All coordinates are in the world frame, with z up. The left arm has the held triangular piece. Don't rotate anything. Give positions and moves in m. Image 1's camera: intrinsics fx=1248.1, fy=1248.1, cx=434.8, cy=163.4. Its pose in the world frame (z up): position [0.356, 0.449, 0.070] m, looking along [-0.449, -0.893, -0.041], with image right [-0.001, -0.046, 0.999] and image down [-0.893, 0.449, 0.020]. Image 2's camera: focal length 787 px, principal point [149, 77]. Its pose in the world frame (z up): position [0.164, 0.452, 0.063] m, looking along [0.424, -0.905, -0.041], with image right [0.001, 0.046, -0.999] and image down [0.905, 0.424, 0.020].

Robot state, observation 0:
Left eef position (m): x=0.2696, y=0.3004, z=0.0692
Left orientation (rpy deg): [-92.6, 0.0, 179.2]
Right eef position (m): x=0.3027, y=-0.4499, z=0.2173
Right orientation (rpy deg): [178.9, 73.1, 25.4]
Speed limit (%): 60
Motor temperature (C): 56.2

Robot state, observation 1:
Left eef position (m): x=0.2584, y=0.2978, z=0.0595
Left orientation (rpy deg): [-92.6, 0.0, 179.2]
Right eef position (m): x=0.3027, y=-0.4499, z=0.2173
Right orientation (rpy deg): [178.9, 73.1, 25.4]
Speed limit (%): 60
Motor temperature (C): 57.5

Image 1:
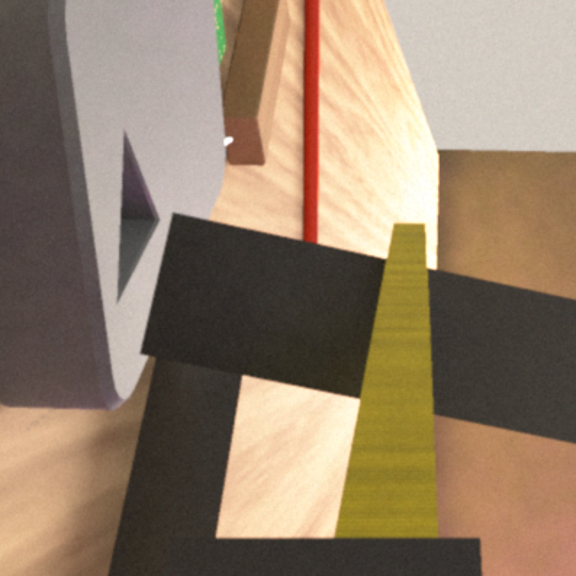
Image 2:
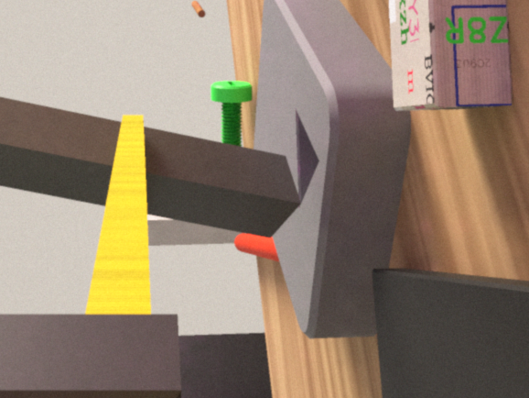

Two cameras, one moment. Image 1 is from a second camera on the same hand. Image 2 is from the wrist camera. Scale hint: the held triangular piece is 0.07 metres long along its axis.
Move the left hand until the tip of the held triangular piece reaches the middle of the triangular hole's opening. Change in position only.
x=0.0002, y=-0.0174, z=-0.0082

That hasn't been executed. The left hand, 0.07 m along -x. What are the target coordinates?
x=0.1884, y=0.2978, z=0.0595
